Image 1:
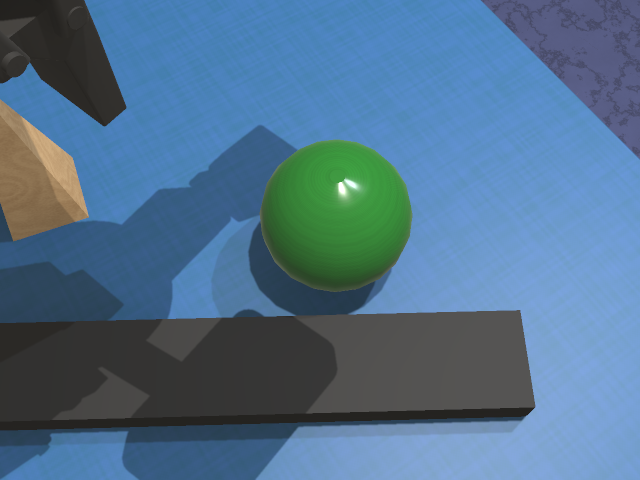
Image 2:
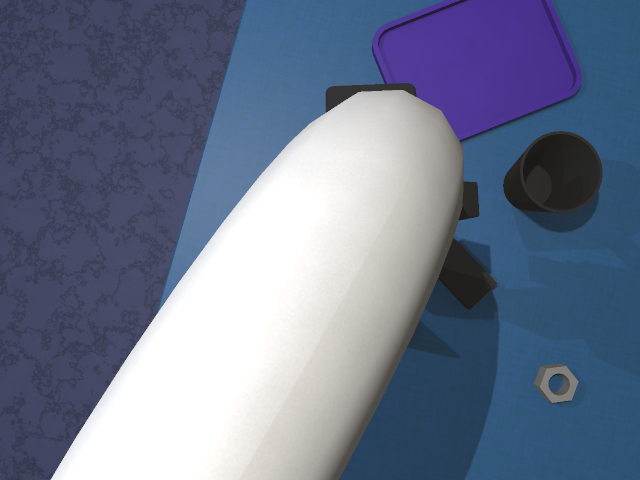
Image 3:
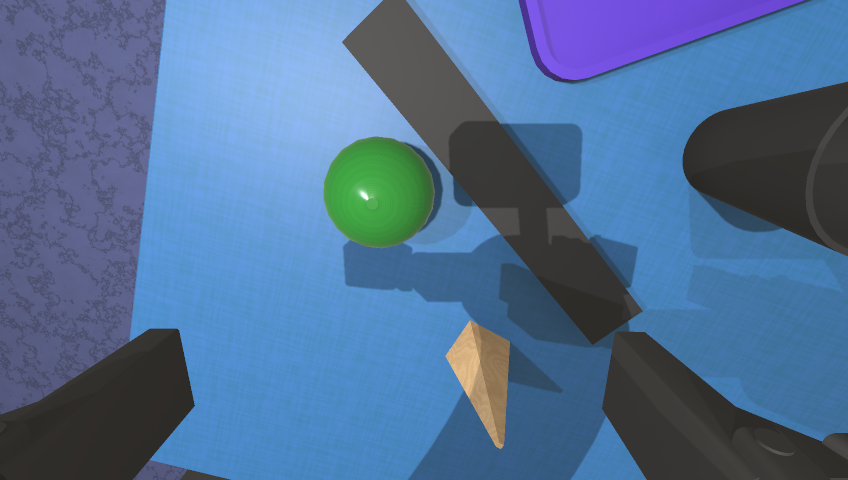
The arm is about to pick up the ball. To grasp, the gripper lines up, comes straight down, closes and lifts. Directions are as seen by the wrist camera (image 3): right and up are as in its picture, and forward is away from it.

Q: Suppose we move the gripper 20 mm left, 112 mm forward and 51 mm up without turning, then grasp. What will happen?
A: It slips out of the fingers as they lift.
